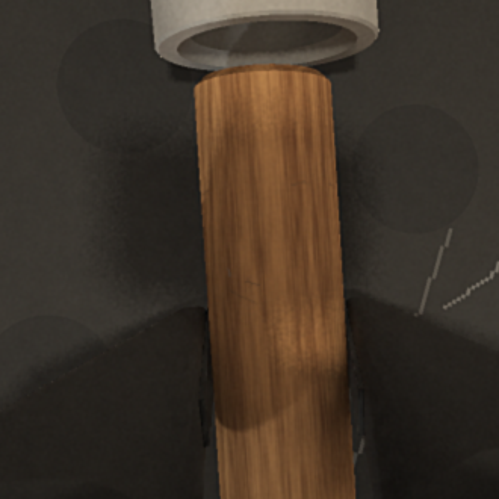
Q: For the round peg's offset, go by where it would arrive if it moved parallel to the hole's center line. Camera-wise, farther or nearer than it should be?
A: Farther
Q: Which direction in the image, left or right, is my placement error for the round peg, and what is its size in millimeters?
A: Left, 1 mm
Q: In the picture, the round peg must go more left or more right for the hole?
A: More right
